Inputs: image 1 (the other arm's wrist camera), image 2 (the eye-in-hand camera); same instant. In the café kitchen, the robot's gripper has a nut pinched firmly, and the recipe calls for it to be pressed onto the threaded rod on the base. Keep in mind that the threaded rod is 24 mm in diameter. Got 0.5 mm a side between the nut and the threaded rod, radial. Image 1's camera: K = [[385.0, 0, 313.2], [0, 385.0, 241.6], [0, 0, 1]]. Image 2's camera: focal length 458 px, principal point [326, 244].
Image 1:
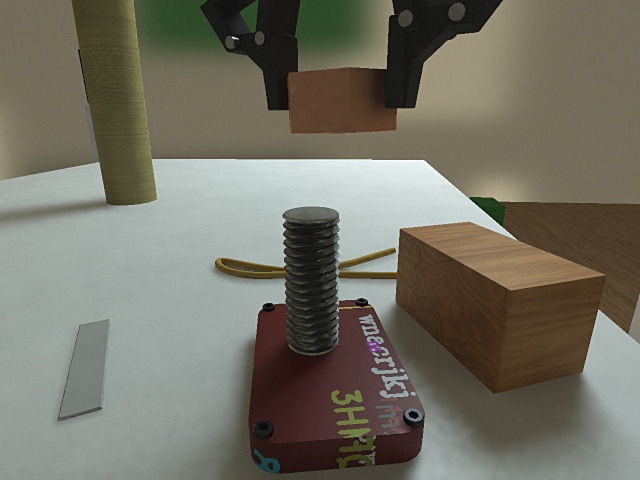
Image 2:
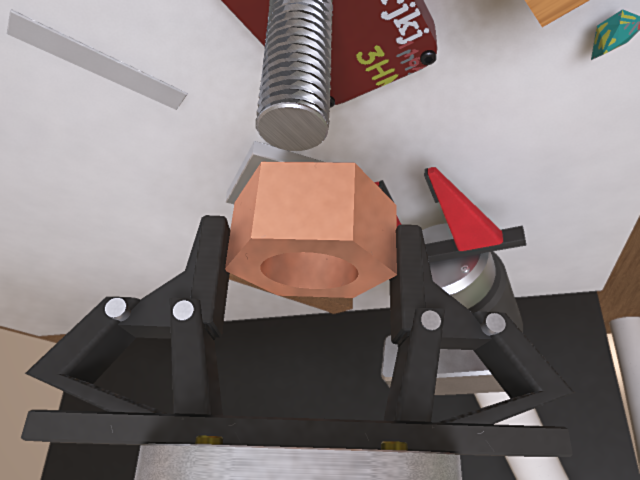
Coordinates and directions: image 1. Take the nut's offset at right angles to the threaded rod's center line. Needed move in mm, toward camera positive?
4 mm
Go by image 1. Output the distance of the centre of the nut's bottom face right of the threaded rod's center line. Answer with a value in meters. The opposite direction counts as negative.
0.012
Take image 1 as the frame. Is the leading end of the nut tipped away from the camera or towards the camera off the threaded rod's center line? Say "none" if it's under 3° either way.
none
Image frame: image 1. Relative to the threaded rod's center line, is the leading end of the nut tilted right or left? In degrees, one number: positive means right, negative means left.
1
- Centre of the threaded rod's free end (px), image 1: [310, 212]
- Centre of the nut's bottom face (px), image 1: [339, 131]
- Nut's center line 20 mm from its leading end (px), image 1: [339, 76]
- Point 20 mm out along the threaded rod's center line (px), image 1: [310, 162]
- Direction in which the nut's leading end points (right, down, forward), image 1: [0.03, 0.95, 0.30]
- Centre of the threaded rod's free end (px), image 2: [292, 130]
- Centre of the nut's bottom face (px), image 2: [314, 202]
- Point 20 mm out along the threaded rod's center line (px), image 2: [288, 183]
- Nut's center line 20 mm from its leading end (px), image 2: [309, 270]
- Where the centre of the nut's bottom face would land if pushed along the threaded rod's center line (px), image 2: [318, 112]
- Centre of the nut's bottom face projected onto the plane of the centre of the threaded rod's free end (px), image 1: [339, 210]
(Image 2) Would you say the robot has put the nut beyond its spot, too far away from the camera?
No
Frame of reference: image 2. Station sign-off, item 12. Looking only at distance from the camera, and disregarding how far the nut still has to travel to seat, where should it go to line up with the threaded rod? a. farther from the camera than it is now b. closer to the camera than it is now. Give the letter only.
a
